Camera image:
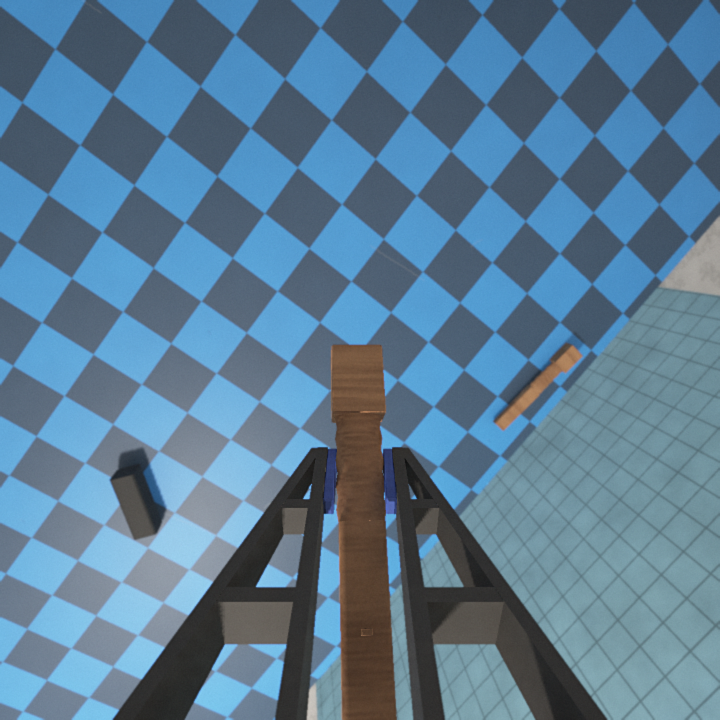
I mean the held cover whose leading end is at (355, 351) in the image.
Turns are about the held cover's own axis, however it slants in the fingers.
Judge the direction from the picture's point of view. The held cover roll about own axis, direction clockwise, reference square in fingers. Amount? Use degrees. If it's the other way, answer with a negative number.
4.8
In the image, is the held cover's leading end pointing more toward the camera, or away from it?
away
